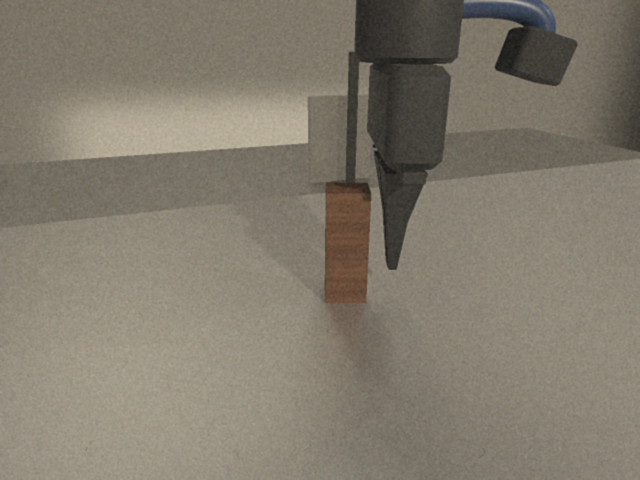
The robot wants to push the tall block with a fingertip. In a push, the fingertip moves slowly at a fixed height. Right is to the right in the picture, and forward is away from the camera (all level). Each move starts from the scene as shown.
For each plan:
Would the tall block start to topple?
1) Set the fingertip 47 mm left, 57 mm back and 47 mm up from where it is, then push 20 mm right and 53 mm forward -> Yes.
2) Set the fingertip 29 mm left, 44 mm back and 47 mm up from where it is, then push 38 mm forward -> Yes.
